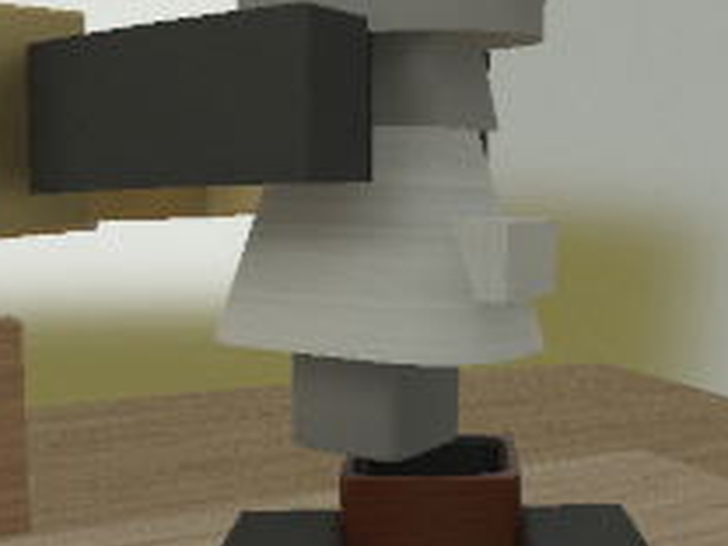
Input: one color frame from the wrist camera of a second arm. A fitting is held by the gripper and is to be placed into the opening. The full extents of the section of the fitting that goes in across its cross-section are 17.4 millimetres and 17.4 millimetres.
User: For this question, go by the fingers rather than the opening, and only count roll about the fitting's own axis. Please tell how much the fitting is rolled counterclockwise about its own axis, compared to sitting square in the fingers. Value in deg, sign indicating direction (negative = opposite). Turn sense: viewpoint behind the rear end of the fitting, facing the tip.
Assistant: -5.2
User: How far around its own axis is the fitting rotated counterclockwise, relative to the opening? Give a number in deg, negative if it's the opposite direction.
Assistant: -29.6
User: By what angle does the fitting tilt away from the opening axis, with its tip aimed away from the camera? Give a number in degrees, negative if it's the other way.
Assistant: -0.1
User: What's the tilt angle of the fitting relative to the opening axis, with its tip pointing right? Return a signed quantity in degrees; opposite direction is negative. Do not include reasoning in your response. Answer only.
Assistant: -2.4
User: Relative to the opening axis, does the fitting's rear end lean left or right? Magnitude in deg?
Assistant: right, 2.4 degrees
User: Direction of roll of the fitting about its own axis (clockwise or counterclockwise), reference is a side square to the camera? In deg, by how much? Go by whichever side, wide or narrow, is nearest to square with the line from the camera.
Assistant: clockwise, 33.3 degrees
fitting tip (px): (376, 441)
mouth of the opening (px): (431, 455)
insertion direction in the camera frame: [0.03, 0.95, 0.31]
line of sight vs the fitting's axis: 76.2 degrees
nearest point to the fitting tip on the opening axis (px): (430, 439)
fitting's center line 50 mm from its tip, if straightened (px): (363, 65)
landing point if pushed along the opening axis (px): (376, 457)
